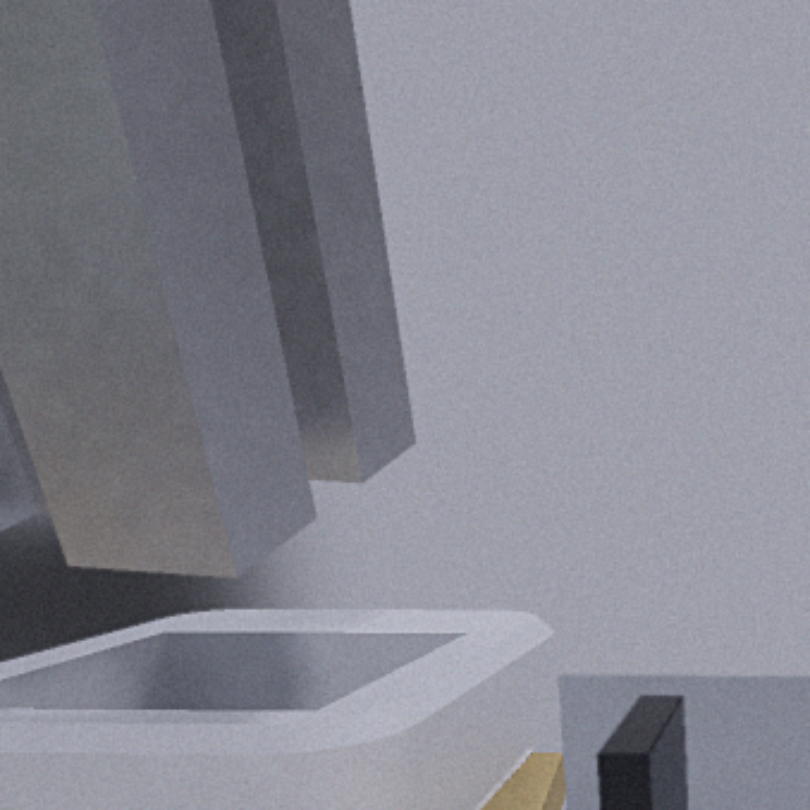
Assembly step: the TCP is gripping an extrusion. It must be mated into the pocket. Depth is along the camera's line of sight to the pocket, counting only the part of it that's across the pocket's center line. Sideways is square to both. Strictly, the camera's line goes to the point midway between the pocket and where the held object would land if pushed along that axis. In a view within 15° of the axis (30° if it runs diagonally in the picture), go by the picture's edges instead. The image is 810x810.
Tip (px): (147, 486)
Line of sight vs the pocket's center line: 79 degrees
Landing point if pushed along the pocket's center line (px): (179, 681)
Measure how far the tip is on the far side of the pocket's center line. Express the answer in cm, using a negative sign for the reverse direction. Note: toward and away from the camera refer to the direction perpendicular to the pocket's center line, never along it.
-0.52
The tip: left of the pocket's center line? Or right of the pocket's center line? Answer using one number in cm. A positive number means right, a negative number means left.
-0.38
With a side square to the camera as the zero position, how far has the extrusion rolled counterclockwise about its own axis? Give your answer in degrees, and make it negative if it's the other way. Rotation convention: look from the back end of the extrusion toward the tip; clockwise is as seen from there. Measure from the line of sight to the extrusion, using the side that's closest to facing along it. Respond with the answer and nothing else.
-36
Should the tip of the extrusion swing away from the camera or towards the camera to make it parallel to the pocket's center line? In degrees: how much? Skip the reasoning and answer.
Towards, 15 degrees
